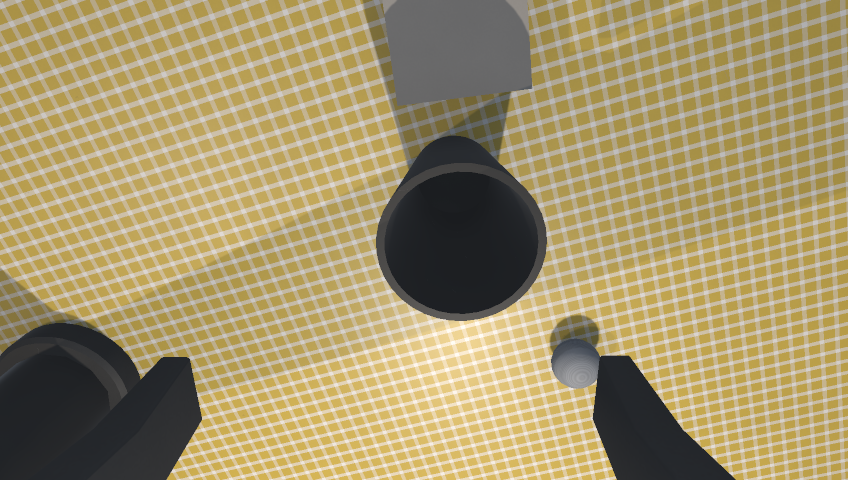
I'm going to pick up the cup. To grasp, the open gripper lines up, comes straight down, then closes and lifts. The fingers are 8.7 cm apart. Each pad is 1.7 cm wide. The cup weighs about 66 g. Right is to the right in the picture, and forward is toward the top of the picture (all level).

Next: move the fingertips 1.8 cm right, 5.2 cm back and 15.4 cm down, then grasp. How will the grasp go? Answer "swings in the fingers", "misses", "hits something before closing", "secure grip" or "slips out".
slips out
